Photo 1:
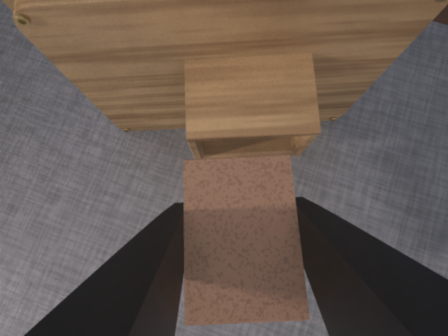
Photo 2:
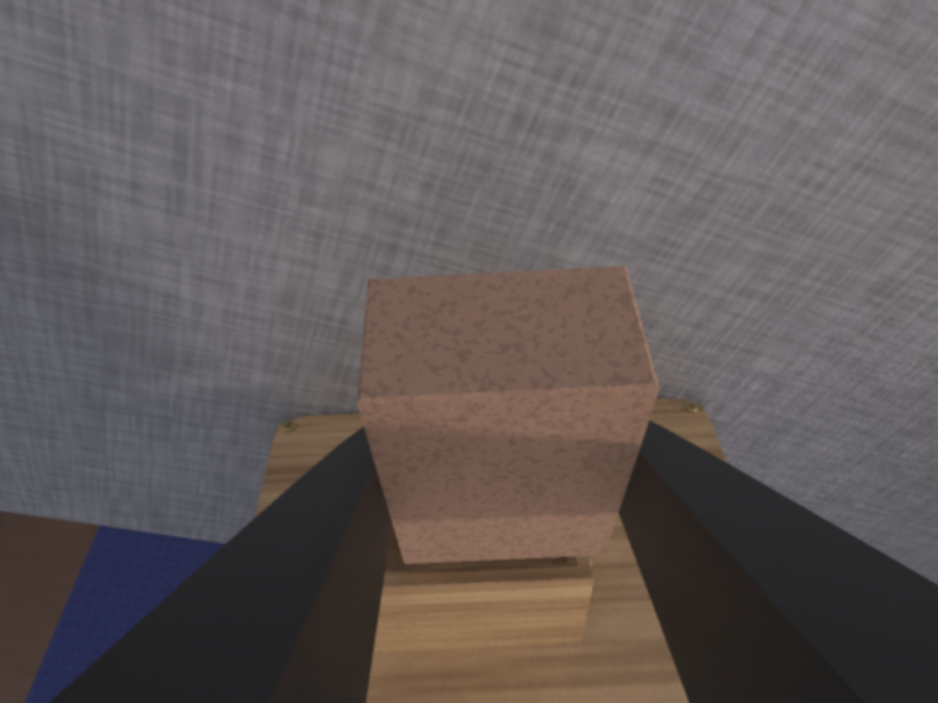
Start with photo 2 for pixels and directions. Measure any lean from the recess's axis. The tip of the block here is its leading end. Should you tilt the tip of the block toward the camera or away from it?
toward
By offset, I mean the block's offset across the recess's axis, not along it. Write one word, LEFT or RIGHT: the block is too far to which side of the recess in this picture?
RIGHT
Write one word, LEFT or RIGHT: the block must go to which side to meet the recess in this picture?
LEFT
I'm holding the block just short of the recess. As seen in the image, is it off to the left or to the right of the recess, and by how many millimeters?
To the right, 7.9 mm
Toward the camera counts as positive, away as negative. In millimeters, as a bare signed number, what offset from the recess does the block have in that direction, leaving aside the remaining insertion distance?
4.6
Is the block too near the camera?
Yes
